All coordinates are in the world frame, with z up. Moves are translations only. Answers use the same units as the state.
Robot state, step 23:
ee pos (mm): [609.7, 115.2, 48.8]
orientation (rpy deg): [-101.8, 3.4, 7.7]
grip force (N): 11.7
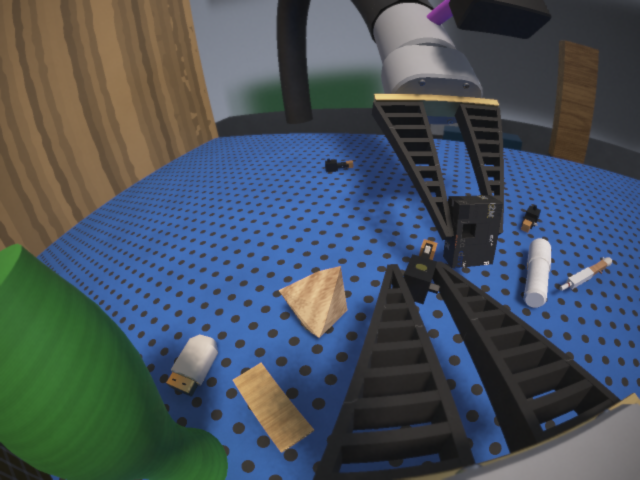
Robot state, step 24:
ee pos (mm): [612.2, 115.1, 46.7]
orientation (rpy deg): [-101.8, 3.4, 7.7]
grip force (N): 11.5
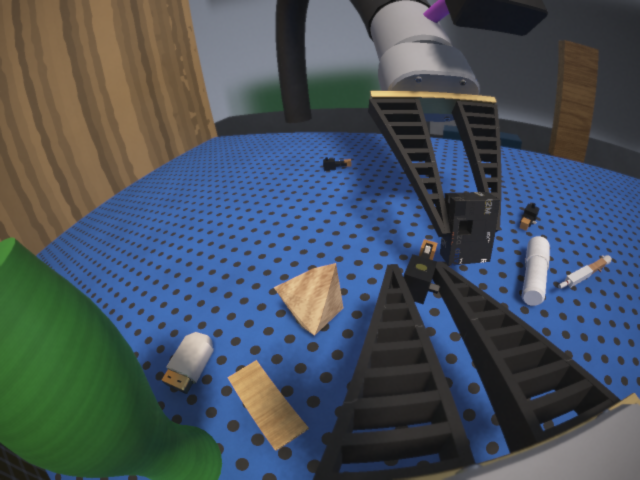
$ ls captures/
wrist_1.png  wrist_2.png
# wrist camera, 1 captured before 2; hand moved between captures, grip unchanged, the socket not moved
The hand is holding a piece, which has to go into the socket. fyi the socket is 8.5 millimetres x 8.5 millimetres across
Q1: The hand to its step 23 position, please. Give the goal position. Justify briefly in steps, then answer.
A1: Now at [612.2, 115.1, 46.7]
Move by [-2.5, 0.1, 2.1]
x: 612.2 - 2.5 = 609.7
y: 115.1 + 0.1 = 115.2
z: 46.7 + 2.1 = 48.8
=> [609.7, 115.2, 48.8]
